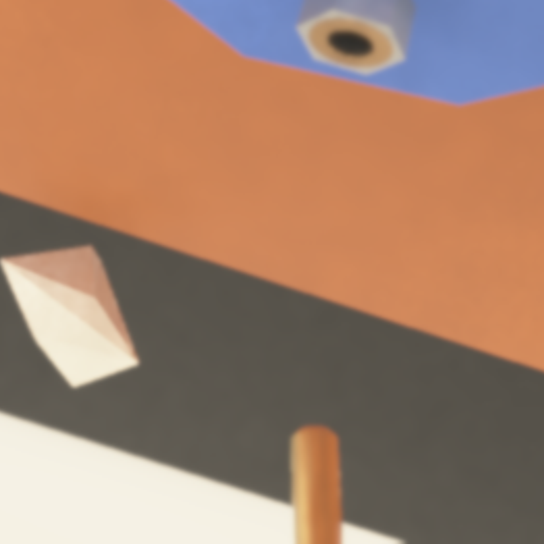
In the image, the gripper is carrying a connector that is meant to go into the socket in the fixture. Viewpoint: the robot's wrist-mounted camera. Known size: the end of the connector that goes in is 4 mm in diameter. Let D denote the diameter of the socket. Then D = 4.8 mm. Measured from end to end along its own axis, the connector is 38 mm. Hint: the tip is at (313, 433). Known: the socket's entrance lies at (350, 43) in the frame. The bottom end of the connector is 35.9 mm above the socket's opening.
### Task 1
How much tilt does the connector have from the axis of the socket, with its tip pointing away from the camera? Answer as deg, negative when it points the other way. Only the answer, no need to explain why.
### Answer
11
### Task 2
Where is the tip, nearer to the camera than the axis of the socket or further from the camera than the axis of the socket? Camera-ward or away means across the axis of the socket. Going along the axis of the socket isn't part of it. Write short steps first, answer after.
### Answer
Tip at (313, 433), socket at (350, 43)
Gap along the axis ≈ 35.9 mm
Pushed straight in, it lands at (391, 88)
Its miss has a component of 34.9 px further from the camera
Scale that way ≈ 5.18 px/mm
Offset = 34.9 / 5.18 = 6.7 mm
Final answer: Further
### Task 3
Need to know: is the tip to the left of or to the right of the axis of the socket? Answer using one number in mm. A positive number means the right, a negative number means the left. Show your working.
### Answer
Tip at (313, 433), socket at (350, 43)
Gap along the axis ≈ 35.9 mm
Pushed straight in, it lands at (391, 88)
Its miss has a component of 50.1 px to the right
Scale that way ≈ 9.97 px/mm
Offset = 50.1 / 9.97 = 5.0 mm
Final answer: 5.0
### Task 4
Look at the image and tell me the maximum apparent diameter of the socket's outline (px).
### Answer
49
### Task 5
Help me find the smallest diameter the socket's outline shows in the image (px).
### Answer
26
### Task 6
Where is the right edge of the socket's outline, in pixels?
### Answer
(374, 48)
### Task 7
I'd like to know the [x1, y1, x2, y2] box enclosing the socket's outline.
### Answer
[326, 29, 374, 56]
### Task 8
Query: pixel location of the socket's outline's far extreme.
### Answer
(347, 55)
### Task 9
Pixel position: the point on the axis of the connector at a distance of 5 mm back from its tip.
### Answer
(316, 489)
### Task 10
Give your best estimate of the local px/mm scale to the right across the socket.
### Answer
10.2
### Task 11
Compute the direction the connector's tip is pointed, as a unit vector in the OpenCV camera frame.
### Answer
[0.00, -0.74, 0.67]
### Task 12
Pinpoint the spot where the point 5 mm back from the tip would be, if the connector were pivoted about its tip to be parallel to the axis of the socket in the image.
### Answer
(300, 490)
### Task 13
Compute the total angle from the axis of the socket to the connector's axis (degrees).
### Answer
18
